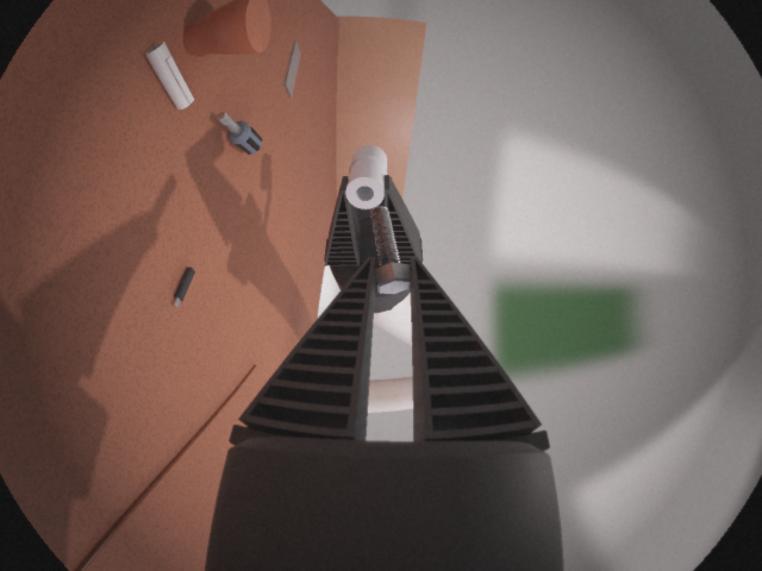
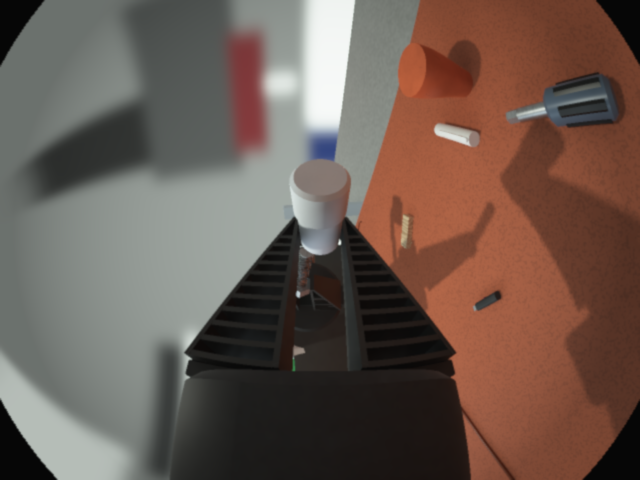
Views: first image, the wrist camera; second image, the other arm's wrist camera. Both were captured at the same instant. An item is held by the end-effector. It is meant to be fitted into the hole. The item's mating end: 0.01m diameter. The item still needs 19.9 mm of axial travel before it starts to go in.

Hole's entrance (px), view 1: (364, 193)
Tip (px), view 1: (379, 211)
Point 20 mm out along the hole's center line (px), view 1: (362, 213)
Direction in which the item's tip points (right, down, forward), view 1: [-0.16, -0.90, 0.41]
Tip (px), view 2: (306, 252)
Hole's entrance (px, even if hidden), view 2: (320, 237)
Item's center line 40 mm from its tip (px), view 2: (299, 285)
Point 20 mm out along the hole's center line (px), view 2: (320, 253)
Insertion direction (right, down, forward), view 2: [0.00, -0.54, -0.84]
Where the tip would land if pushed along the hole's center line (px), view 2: (304, 236)
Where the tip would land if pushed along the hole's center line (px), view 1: (380, 192)
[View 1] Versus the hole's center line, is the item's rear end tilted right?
Yes
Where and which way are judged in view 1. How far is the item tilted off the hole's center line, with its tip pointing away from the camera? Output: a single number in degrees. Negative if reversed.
-14.4
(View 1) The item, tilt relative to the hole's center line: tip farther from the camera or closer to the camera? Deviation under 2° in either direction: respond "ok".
Closer
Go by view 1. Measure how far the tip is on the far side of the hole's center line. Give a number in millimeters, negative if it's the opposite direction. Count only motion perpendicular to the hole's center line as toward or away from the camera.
-2
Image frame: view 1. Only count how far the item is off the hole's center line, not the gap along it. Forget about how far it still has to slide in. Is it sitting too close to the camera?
Yes
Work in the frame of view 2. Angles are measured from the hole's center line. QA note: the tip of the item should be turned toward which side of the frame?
Left
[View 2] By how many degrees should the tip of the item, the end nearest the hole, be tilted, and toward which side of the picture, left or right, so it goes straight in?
11.1° to the left
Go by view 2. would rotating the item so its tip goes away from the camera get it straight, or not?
no
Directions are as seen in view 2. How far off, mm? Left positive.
9 mm
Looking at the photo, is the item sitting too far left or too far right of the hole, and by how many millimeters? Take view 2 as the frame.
Too far left, 9 mm
